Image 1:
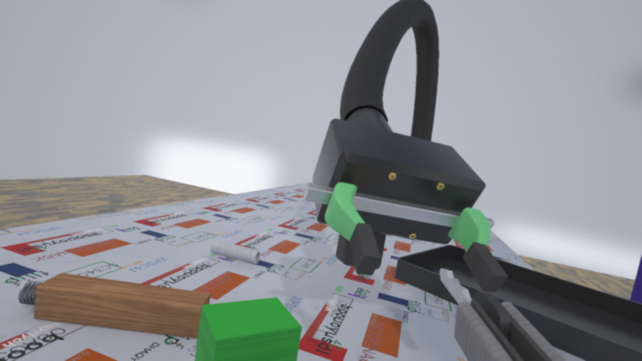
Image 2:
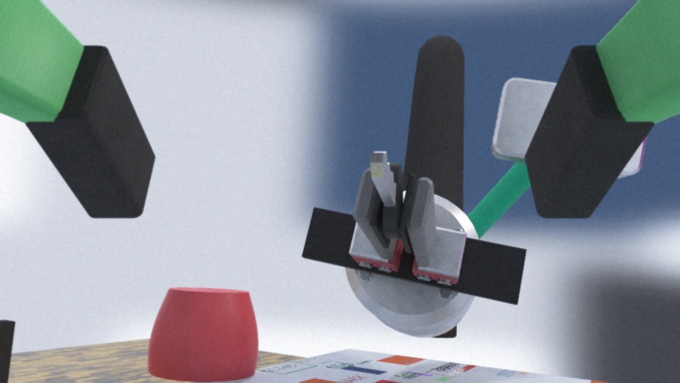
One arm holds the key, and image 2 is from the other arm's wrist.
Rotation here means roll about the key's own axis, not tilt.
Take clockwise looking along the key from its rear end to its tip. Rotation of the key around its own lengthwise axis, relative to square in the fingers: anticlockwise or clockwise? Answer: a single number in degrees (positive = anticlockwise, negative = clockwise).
-9

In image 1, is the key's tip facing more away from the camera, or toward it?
away

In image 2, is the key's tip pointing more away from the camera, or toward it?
toward
